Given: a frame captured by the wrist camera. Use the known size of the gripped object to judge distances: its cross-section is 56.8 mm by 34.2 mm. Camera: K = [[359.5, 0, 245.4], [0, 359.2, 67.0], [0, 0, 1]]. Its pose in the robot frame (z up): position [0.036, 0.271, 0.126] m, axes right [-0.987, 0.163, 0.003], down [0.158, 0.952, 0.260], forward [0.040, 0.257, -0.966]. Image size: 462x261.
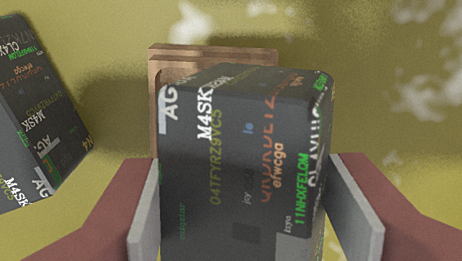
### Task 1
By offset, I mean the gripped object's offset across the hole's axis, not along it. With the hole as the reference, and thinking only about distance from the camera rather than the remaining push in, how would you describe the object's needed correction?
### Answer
Further from the camera
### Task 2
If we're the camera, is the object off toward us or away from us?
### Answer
toward us
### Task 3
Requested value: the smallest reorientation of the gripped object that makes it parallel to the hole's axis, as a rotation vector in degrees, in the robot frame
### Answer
[-7, -19, 0]
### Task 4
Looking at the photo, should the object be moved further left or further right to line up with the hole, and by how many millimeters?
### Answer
Further left, 18 mm
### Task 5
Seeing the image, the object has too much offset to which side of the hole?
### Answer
The right
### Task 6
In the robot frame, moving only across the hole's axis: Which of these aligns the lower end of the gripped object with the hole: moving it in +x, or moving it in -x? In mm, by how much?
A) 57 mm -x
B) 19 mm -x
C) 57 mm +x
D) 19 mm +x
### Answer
D
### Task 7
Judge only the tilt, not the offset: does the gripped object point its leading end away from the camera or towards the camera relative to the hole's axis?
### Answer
Away
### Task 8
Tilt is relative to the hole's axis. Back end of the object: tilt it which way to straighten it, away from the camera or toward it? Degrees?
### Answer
Away from the camera, 3°
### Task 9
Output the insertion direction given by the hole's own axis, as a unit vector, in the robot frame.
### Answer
[0.00, 0.00, -1.00]
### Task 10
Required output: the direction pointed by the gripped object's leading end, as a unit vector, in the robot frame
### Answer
[-0.32, 0.13, -0.94]
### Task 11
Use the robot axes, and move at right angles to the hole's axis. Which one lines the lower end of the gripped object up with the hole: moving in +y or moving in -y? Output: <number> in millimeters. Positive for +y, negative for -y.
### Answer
3
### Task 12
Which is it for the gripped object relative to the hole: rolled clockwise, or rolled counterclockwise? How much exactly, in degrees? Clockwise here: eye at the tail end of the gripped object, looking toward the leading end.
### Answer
Counterclockwise, 2 degrees
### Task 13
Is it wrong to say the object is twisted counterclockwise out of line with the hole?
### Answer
No
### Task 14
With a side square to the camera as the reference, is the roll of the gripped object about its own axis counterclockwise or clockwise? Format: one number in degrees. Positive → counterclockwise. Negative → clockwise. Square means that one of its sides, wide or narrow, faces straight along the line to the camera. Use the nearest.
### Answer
28
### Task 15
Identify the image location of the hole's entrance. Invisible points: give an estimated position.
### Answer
(209, 152)
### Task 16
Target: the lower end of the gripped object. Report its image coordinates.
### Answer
(267, 163)
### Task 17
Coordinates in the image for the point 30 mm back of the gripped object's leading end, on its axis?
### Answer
(228, 224)
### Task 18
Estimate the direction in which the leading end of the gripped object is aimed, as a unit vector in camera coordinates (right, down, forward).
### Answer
[0.33, -0.17, 0.93]
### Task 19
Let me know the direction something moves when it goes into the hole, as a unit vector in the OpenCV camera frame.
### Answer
[0.00, -0.26, 0.97]
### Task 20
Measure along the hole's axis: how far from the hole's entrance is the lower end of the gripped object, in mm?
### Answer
18 mm
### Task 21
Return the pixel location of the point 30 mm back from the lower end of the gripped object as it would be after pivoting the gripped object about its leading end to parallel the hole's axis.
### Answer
(276, 239)
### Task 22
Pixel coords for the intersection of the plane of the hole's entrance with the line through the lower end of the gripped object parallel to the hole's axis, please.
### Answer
(264, 135)
